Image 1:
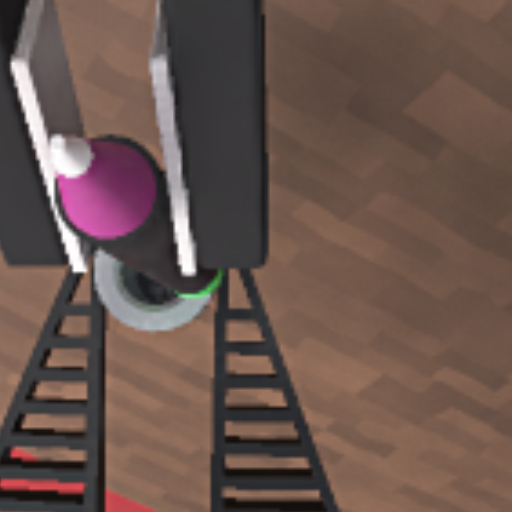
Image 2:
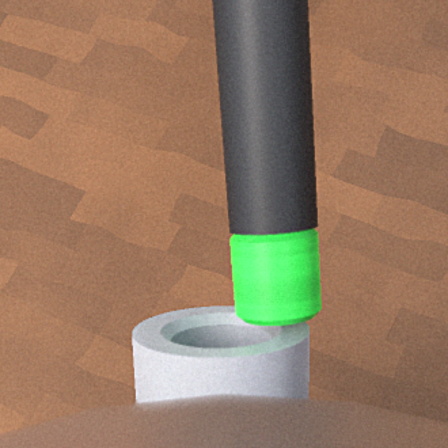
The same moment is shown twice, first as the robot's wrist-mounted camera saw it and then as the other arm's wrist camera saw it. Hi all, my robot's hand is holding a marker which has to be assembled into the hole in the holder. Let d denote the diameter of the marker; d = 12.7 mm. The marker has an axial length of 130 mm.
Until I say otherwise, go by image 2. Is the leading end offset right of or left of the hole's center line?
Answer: right
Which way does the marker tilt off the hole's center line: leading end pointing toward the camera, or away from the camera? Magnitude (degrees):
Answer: 3° toward
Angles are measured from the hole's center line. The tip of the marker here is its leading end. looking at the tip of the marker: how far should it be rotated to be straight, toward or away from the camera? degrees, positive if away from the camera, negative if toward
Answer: +3°
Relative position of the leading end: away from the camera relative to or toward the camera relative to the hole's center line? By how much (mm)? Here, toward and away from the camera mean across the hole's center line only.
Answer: 0.9 mm away
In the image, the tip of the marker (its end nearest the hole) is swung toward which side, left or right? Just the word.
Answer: right
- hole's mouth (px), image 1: [154, 270]
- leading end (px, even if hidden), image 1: [194, 268]
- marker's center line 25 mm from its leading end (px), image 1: [181, 257]
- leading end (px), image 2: [278, 317]
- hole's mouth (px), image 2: [220, 329]
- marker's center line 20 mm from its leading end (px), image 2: [270, 178]
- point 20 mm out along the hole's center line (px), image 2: [217, 192]
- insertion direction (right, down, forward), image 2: [0.02, 0.93, 0.36]
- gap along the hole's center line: 1.5 mm
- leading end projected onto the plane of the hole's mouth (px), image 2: [278, 326]
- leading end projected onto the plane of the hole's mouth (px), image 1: [194, 268]
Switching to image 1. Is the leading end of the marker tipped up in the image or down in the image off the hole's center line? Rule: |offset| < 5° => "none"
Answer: none
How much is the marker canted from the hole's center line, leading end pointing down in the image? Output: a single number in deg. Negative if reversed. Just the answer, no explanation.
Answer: 3
